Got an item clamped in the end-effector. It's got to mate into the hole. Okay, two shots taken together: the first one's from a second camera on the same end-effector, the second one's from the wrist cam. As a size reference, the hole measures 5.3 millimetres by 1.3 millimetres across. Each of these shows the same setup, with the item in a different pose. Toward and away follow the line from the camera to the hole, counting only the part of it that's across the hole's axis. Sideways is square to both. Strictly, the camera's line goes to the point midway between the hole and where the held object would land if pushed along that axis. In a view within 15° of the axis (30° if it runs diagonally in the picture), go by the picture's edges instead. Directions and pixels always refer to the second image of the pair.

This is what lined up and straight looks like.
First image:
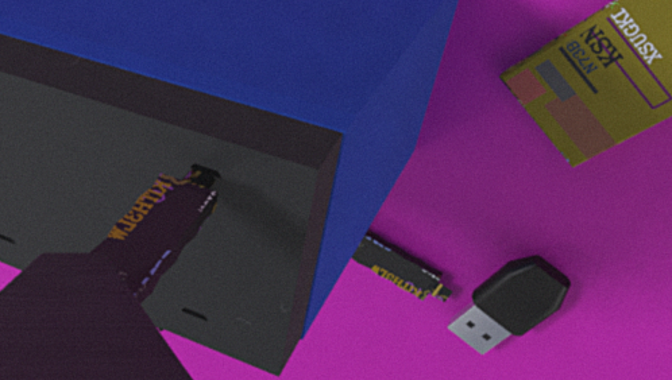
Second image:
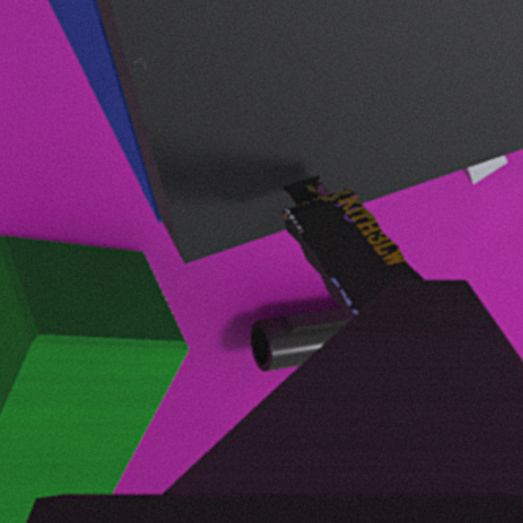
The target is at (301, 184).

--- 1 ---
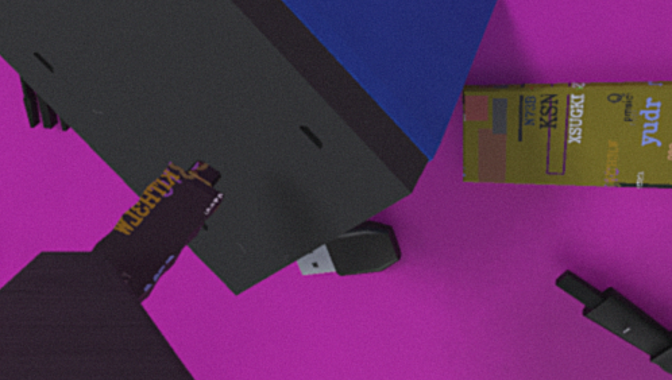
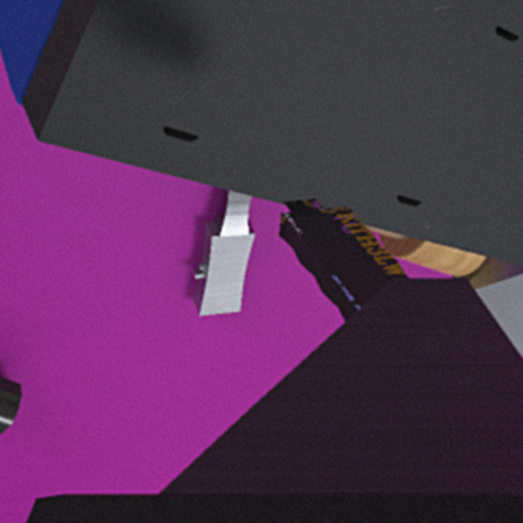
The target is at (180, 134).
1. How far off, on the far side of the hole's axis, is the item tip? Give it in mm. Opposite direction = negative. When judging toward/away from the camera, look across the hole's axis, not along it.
5
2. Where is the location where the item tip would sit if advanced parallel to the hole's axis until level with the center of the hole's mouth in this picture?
(249, 131)
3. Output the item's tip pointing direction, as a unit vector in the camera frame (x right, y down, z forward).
[-0.53, -0.54, 0.66]

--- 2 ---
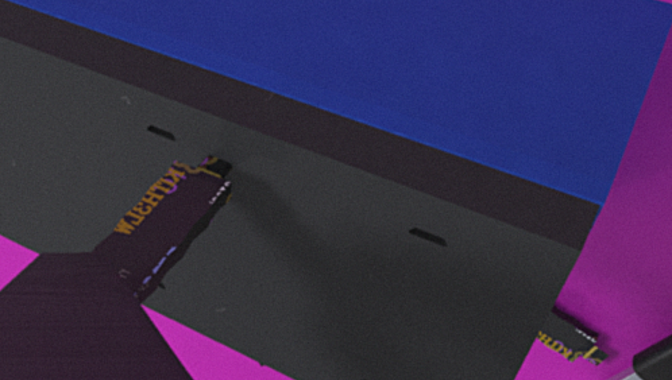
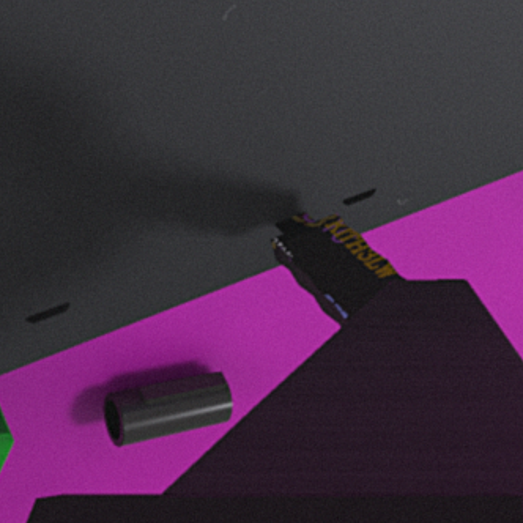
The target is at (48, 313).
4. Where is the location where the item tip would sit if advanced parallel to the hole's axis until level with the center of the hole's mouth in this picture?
(289, 219)
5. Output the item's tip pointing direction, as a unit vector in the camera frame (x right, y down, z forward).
[-0.57, -0.47, 0.68]
